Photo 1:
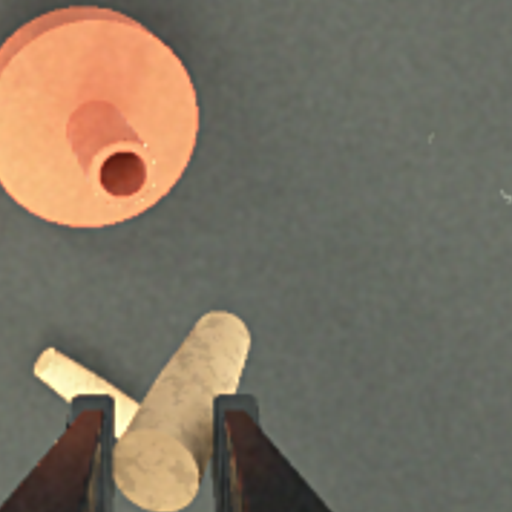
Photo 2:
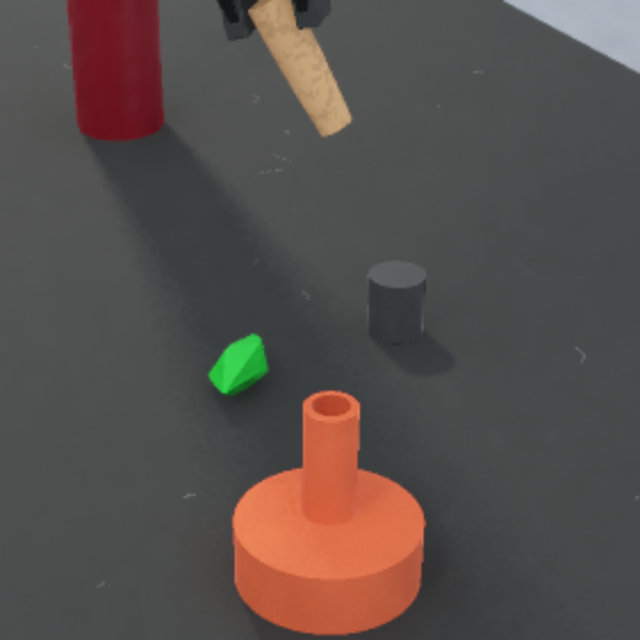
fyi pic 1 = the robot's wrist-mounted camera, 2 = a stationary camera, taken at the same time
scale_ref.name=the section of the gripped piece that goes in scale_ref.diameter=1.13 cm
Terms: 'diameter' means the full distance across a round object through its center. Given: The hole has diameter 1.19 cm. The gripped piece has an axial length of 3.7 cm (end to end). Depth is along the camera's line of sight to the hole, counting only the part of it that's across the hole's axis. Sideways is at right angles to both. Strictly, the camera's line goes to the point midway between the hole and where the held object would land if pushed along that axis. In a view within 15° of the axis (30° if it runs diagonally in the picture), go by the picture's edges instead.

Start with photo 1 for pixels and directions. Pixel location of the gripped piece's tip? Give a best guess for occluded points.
(222, 337)
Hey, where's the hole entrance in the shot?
(123, 174)
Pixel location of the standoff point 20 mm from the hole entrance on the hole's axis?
(140, 203)
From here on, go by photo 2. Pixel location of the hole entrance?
(331, 405)
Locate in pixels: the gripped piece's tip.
(336, 127)
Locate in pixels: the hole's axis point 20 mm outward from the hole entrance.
(332, 345)
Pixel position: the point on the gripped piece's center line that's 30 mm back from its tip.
(281, 23)
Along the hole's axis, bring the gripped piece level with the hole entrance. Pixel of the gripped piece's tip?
(330, 403)
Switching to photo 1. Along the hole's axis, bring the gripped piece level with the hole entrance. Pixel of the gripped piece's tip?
(120, 170)
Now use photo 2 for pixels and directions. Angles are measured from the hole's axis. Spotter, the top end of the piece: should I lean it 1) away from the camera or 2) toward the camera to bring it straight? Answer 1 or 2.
2
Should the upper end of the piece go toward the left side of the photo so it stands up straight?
No
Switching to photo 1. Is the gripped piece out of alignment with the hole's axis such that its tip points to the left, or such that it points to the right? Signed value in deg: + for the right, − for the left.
27
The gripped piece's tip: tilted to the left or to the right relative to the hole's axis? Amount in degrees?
Right, 27 degrees
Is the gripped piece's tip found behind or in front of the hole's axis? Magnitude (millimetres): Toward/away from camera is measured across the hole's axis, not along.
In front, 1.1 mm
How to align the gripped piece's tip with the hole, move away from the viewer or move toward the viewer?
Away
